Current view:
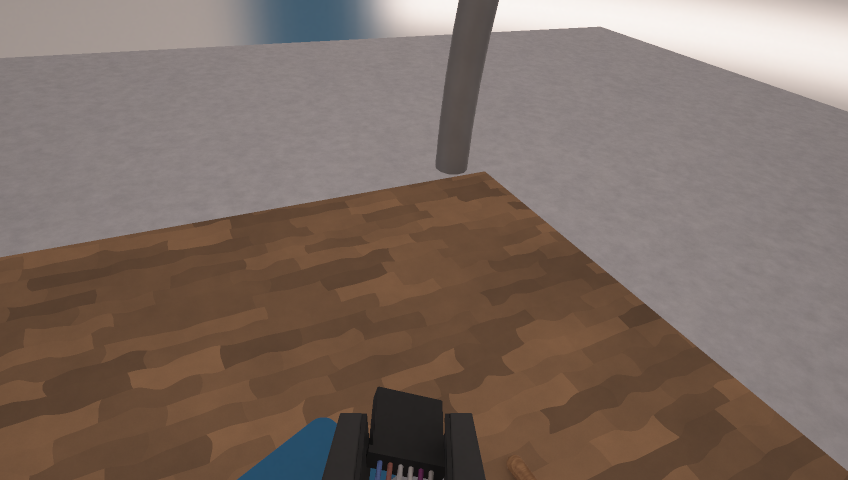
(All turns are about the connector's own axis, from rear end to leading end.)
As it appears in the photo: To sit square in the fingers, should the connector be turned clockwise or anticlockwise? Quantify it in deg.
Anticlockwise, 18 degrees

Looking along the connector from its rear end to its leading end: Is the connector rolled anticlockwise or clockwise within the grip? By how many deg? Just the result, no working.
Clockwise, 18 degrees
